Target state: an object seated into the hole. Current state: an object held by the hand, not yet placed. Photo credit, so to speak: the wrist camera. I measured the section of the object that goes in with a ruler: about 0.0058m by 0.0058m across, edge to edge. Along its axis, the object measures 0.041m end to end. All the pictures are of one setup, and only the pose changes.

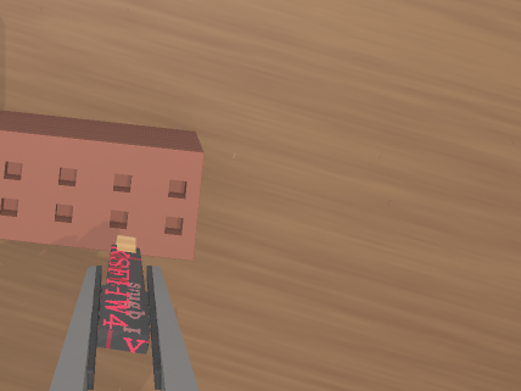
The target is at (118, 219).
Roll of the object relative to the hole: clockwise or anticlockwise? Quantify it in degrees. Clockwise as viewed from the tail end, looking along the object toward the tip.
2.6° clockwise
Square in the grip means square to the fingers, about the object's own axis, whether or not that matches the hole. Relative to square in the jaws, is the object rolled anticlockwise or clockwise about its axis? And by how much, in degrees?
8.4° clockwise
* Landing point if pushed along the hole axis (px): (126, 217)

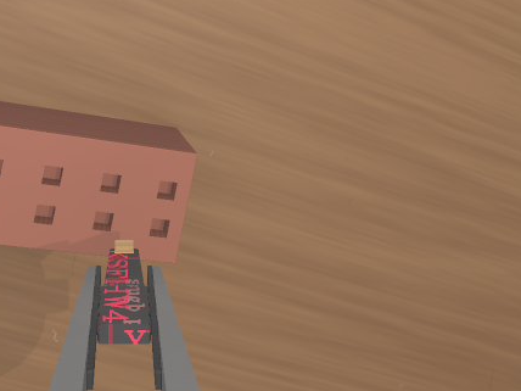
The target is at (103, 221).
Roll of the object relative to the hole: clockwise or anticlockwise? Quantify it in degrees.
11.3° anticlockwise
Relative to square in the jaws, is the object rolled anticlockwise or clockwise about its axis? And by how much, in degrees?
0.0°
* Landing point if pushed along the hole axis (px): (119, 234)

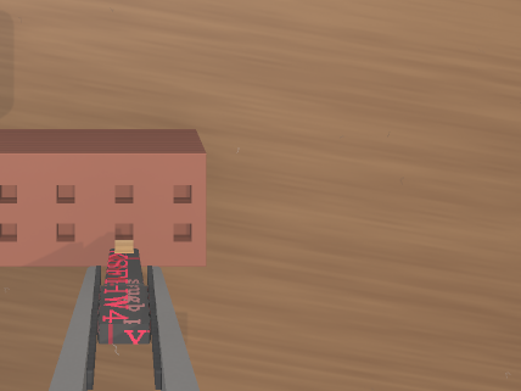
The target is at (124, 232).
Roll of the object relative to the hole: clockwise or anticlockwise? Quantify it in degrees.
0.0°
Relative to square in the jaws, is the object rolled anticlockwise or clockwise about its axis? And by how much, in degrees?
0.0°
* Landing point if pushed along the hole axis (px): (124, 232)

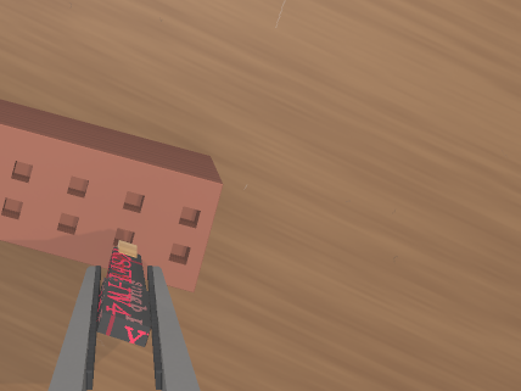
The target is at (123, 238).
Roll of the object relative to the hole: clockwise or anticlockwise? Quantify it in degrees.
1.8° clockwise
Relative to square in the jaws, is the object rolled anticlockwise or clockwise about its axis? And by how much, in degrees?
16.9° clockwise
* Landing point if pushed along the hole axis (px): (125, 233)

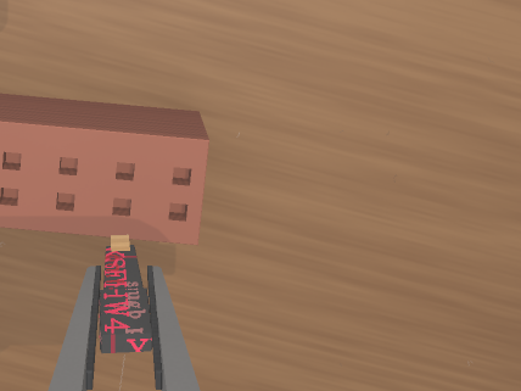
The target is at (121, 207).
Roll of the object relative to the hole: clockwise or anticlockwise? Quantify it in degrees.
5.5° anticlockwise
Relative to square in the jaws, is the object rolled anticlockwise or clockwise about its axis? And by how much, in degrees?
0.3° anticlockwise
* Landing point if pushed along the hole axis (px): (120, 215)

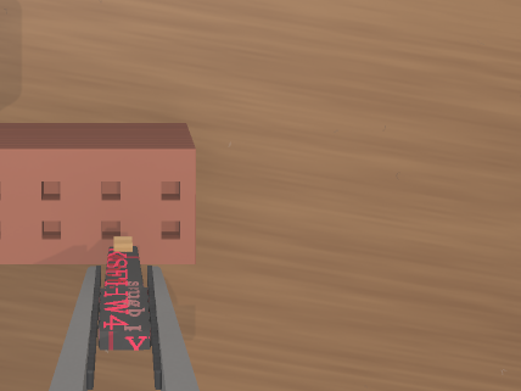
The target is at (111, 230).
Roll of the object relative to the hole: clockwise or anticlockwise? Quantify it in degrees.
0.0°
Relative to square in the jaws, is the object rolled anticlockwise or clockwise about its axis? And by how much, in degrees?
0.0°
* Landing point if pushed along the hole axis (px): (122, 236)

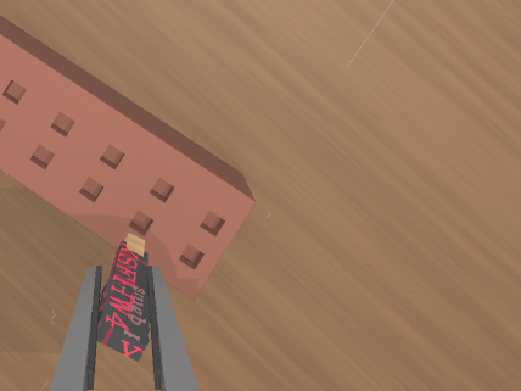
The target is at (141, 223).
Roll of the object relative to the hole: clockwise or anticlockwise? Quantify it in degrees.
6.8° anticlockwise
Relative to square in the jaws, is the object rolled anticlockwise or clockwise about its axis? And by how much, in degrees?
25.1° clockwise
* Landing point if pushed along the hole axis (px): (133, 233)

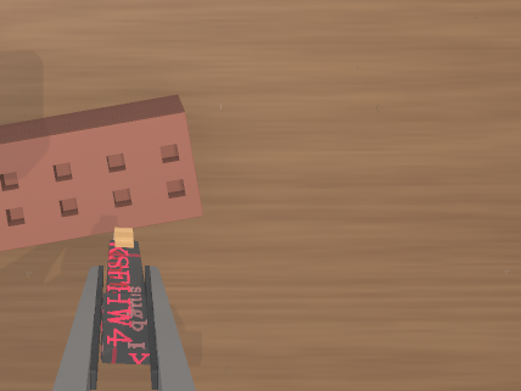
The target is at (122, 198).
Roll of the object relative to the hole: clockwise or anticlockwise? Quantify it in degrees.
14.4° clockwise
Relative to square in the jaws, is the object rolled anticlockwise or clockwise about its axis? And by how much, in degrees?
4.7° clockwise
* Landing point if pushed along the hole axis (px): (123, 202)
